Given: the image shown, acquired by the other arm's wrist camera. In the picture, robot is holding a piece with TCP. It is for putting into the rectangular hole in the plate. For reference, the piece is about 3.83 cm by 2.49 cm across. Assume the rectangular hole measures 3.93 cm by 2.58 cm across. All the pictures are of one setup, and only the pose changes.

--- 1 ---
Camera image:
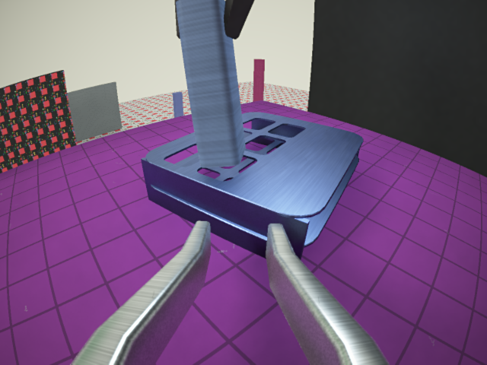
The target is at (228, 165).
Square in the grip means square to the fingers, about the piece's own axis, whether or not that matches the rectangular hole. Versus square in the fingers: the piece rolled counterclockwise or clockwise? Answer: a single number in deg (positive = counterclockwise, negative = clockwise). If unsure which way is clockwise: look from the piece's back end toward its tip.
27

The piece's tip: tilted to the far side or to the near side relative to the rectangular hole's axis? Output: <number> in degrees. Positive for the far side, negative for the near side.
-6

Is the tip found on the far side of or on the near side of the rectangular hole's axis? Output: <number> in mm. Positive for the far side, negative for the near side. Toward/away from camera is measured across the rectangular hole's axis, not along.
2.5
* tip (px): (224, 156)

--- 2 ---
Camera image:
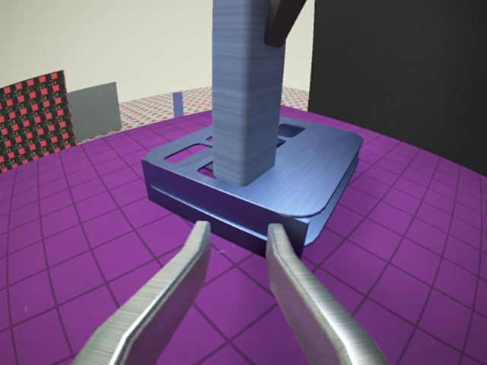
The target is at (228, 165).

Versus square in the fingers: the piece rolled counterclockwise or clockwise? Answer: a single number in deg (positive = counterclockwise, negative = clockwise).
8

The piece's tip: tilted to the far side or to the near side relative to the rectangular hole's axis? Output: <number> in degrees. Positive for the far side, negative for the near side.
3

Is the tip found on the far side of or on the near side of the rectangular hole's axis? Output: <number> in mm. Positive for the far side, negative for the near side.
-7.8
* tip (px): (245, 168)

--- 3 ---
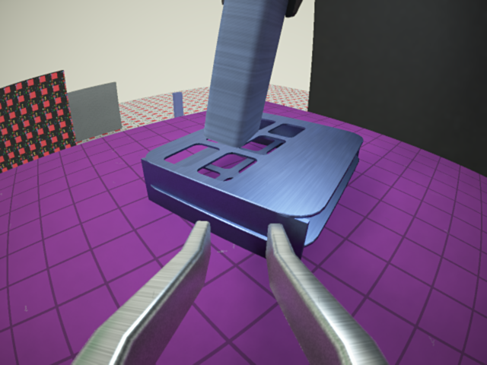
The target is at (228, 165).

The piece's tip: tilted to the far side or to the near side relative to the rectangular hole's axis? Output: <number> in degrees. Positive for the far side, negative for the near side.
5

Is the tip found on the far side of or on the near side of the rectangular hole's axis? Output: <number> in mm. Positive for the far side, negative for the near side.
2.0
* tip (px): (232, 132)
